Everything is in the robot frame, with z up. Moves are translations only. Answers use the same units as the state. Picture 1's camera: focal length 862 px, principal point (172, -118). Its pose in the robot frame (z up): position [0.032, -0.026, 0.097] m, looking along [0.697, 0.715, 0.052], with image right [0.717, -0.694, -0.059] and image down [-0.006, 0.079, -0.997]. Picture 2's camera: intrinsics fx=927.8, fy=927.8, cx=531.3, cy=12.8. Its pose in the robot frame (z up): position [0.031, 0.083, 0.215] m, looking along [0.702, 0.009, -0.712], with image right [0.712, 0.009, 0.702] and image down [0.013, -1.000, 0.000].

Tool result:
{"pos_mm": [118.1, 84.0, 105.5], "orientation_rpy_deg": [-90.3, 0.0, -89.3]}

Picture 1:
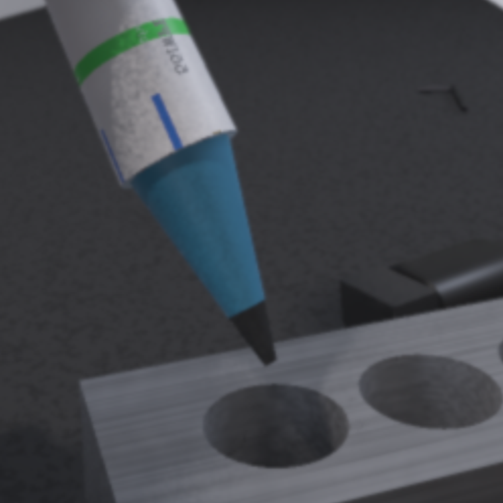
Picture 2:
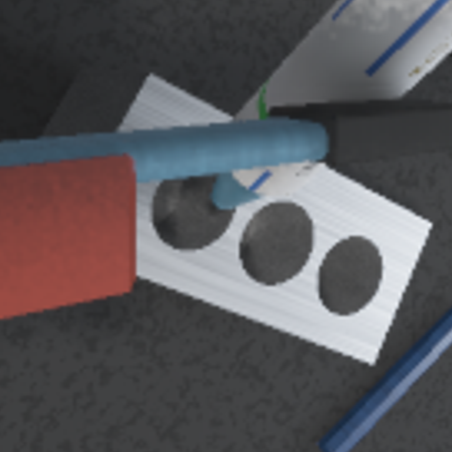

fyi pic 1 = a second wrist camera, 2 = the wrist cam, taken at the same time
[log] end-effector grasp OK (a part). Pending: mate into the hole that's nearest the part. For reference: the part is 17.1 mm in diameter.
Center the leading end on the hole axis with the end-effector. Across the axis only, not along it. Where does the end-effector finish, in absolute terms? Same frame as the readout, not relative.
[118.2, 84.0, 105.5]
